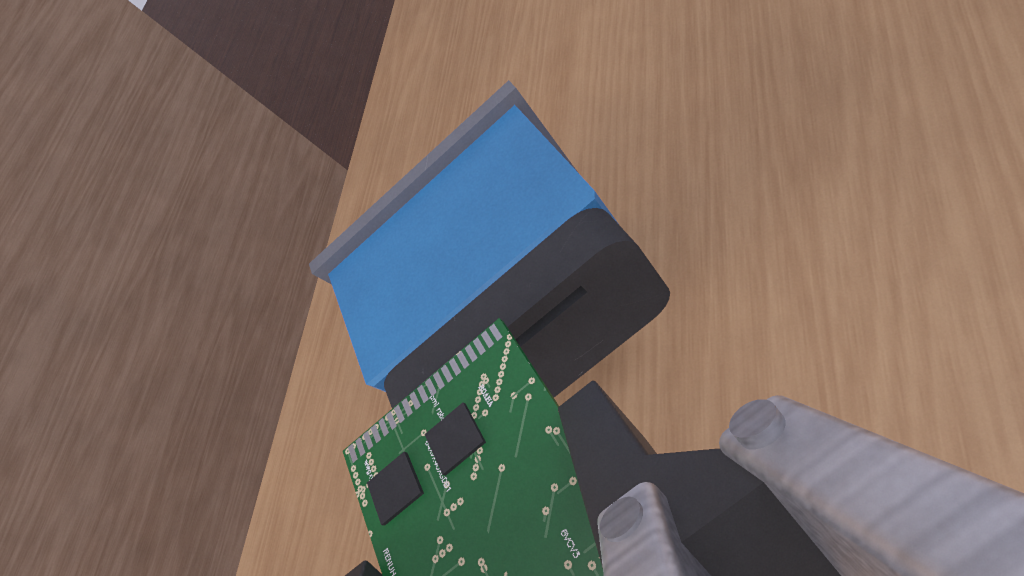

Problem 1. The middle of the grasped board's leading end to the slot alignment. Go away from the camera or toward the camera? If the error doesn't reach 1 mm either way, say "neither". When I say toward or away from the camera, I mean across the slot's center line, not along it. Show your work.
Leading end at [421, 386], slot at [507, 351]
Gap along the axis ≈ 3.9 mm
Pushed straight in, it lands at [414, 370]
Its miss has a component of 25.1 px toward the camera
Scale that way ≈ 2.8 px/mm
Offset = 25.1 / 2.8 = 9.0 mm
Answer: Away

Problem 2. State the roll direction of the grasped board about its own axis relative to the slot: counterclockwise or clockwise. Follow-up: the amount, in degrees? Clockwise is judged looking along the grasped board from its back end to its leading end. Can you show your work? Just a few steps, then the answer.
Across its leading end, its midline runs from [345, 450] to [500, 319]
Matched to the slot, that would run from [348, 451] to [498, 317]
So it's rolled about 2° clockwise
Answer: Clockwise, 2°

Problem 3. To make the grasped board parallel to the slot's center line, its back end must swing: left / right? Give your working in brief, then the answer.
Leading end at [421, 386]
30 mm back along its center line: [488, 528]
If it were straight, that would be at [483, 532]
The difference has a component of 7.0 px right
At about 6.53 px/mm, that's 7.0 / 6.53 = 1.1 mm
Its back end leans asin(1.1 / 30) = 2° that way, so its leading end points left
Answer: Left

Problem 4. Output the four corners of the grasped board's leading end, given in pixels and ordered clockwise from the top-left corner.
[342, 449], [498, 317], [502, 321], [348, 451]

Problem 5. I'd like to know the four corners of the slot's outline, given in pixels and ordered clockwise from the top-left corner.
[430, 409], [580, 285], [587, 292], [439, 413]

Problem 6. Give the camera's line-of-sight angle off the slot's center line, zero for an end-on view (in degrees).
57°

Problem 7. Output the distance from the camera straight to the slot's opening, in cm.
12.0 cm

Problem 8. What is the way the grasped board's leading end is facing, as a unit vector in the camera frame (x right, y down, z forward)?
[-0.45, -0.63, 0.63]

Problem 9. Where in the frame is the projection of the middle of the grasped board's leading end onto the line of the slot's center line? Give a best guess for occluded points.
[515, 365]
